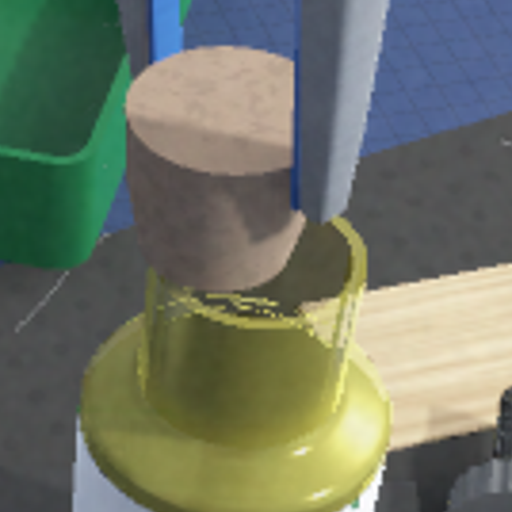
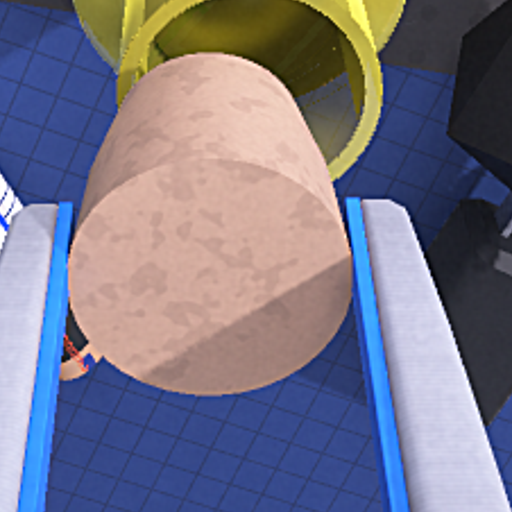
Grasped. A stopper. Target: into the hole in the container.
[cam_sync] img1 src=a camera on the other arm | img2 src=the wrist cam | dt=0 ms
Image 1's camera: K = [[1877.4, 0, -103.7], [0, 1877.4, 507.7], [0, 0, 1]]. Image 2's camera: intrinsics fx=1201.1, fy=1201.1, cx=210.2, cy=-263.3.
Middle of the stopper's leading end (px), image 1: (214,240)
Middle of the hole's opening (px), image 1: (258,254)
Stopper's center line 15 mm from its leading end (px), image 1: (224,156)
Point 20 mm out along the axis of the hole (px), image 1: (275,141)
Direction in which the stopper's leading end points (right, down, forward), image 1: [0.04, 0.66, 0.75]
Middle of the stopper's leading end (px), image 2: (208,135)
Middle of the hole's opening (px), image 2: (249,95)
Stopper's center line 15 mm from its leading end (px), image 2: (209,224)
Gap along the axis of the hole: 1.4 mm
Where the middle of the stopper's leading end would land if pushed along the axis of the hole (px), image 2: (208,128)
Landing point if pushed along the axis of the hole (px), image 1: (213,248)
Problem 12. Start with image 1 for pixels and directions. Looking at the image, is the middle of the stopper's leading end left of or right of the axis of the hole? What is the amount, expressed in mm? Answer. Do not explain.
Left, 6.4 mm
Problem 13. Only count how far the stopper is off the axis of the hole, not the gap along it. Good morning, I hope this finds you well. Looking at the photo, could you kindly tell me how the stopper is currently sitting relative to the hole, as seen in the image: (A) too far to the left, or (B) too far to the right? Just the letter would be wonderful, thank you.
A
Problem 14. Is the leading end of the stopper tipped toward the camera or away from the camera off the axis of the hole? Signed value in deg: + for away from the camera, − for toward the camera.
0
